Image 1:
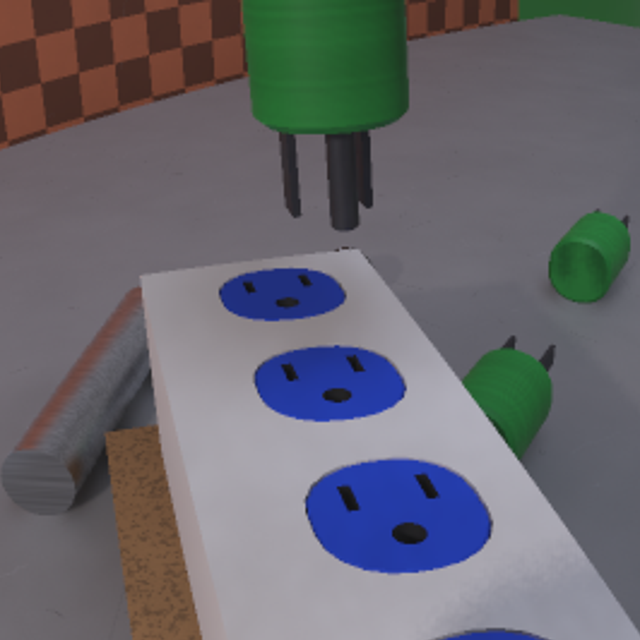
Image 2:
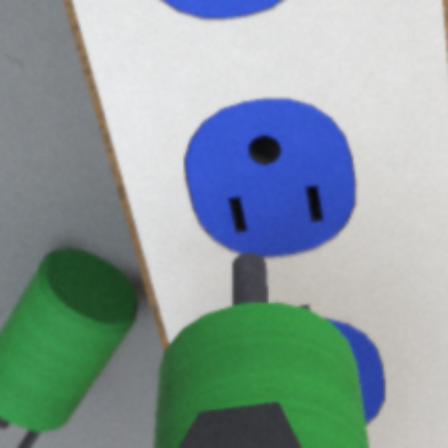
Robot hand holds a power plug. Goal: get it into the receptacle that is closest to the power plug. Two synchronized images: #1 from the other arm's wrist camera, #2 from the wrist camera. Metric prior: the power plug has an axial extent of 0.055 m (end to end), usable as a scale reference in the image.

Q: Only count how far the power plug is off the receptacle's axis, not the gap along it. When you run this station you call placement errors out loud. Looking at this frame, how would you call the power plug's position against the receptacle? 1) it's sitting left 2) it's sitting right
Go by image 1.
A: 2
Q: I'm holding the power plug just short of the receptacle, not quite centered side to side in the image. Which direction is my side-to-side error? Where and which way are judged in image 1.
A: Rightward.
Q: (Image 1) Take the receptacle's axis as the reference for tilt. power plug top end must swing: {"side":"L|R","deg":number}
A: {"side":"R","deg":2}
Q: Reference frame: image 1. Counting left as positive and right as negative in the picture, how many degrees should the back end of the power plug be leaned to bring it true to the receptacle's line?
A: -2°
